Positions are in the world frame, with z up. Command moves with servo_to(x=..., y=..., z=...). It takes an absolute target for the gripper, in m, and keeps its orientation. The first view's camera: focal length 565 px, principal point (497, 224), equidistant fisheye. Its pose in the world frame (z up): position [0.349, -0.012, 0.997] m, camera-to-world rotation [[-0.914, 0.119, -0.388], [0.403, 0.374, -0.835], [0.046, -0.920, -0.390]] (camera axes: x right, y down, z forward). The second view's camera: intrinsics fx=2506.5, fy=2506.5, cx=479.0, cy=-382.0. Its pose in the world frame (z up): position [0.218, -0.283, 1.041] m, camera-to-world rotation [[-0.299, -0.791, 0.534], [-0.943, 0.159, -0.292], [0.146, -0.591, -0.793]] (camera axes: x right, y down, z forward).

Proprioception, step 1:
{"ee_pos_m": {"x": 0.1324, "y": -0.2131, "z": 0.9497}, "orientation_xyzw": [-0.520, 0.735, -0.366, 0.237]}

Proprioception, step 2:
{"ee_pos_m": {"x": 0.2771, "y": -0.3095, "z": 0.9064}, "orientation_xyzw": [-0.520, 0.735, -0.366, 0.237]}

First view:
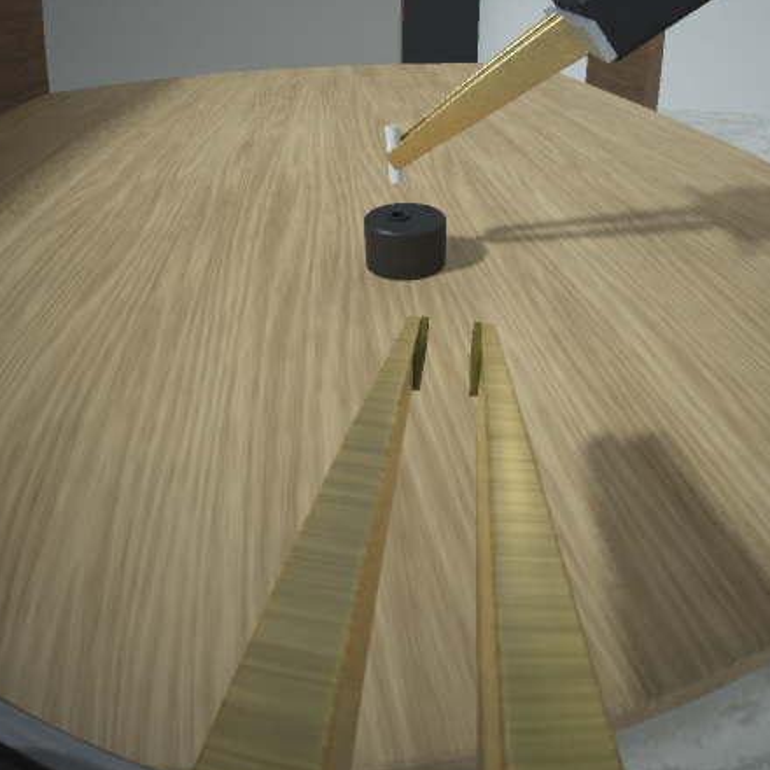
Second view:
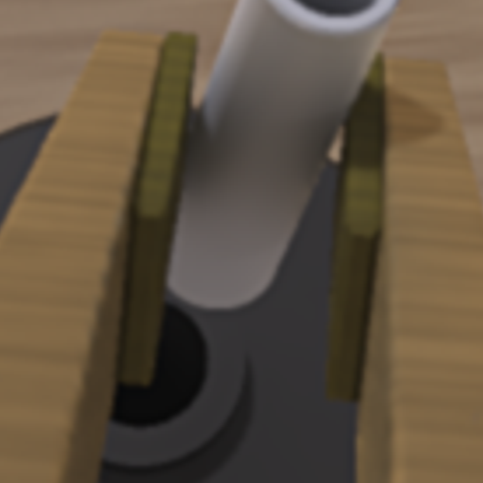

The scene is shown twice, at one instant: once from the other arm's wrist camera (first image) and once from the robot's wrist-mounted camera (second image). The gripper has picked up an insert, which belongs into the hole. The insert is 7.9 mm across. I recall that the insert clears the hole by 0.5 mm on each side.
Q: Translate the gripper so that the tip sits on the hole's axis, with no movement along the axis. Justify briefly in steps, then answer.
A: Now at {"x": 0.2771, "y": -0.3095, "z": 0.9064}
Move by {"x": 0.0005, "y": 0.0037, "z": 0.0000}
x: 0.2771 + 0.0005 = 0.2776
y: -0.3095 + 0.0037 = -0.3058
z: 0.9064 + 0.0000 = 0.9064
Answer: servo_to(x=0.2776, y=-0.3058, z=0.9064)
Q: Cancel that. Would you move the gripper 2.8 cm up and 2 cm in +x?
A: servo_to(x=0.2971, y=-0.3095, z=0.9344)
